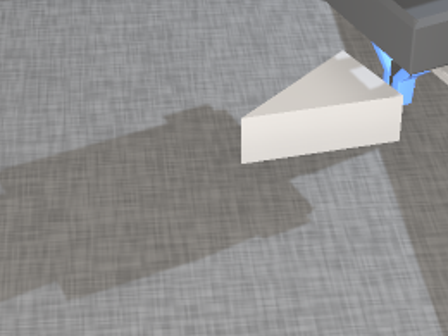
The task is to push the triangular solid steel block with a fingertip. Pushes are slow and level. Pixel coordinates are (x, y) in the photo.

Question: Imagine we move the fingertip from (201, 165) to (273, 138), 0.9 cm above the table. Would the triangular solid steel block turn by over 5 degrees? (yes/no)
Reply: no
